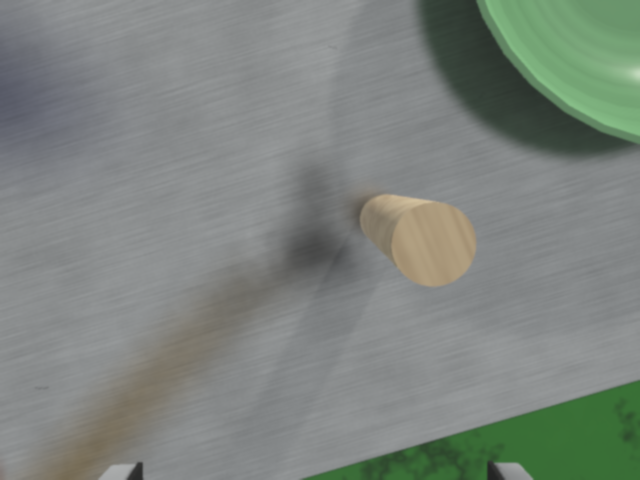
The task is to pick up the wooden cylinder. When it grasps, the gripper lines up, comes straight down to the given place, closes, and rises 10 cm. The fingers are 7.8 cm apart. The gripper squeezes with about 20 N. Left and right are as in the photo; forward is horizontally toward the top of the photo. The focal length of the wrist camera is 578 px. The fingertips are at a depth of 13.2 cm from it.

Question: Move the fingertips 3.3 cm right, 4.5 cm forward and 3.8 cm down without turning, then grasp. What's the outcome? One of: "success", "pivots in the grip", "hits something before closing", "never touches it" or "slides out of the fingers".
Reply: success

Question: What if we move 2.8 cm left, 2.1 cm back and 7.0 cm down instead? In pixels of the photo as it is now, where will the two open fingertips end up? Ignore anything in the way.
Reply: [124, 432] and [347, 431]

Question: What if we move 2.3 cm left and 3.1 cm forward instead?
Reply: [34, 342] and [386, 341]

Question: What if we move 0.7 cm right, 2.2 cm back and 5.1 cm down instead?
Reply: [213, 461] and [458, 460]

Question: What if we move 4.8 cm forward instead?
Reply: [137, 268] and [492, 267]

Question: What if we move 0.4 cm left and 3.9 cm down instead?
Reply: [168, 409] and [432, 408]

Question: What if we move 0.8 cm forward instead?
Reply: [142, 443] and [487, 441]

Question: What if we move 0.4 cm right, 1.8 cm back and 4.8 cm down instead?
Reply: [204, 452] and [453, 451]

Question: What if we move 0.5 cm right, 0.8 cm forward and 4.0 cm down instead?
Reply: [198, 382] and [462, 381]
